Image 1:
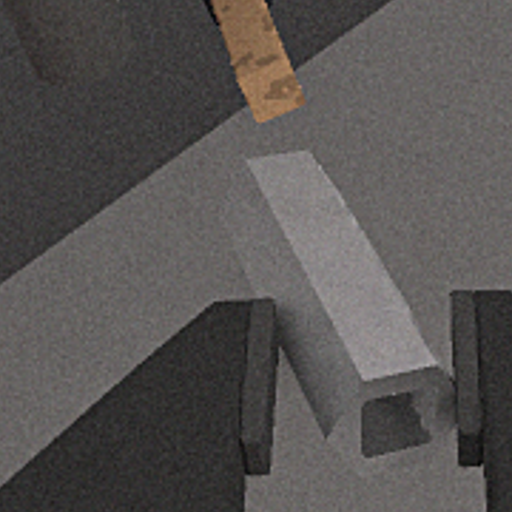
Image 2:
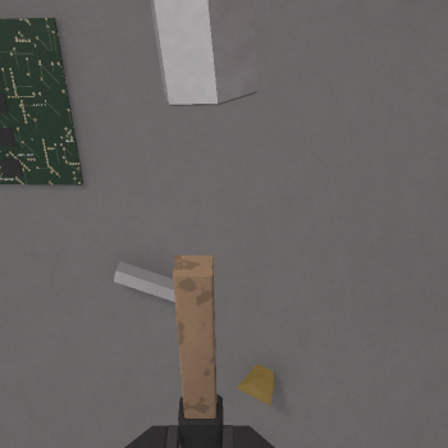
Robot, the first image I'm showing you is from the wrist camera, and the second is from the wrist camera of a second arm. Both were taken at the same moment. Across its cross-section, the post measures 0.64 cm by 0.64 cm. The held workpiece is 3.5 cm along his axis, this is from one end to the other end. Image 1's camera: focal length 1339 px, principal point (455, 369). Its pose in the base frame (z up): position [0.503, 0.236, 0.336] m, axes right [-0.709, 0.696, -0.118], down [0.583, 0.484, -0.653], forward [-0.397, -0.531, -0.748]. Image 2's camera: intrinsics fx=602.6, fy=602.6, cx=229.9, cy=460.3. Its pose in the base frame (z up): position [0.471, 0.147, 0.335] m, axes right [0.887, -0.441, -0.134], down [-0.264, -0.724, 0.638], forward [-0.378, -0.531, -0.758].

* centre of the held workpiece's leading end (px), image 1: (277, 200)
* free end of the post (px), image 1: (272, 91)
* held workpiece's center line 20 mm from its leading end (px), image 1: (340, 315)
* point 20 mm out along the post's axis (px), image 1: (302, 172)
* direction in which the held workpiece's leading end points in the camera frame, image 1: [-0.38, -0.62, 0.68]
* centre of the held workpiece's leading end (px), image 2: (210, 94)
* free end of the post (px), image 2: (193, 265)
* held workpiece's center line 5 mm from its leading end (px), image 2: (205, 48)
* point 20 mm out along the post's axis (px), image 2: (186, 133)
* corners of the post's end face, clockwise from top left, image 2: (175, 255), (213, 255), (212, 276), (172, 276)
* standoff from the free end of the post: 25.1 mm
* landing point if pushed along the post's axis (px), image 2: (214, 269)
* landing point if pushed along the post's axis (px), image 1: (242, 94)
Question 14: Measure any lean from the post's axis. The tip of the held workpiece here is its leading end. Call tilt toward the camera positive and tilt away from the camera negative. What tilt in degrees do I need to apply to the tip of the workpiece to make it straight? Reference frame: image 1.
-6°
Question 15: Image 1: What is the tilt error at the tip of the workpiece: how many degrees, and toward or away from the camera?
6° toward the camera
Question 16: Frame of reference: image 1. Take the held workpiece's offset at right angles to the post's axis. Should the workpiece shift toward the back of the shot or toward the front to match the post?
Toward the back
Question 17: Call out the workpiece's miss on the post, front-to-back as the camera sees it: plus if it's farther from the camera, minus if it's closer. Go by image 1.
-0.9 mm
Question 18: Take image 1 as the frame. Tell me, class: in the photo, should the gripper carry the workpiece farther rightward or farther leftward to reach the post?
It should carry it farther rightward.
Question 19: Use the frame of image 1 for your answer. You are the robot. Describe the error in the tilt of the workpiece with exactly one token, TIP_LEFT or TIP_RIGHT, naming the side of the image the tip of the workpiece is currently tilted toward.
TIP_LEFT
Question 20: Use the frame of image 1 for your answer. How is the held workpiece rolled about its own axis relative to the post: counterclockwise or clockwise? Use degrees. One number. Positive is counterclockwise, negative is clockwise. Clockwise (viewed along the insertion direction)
-20
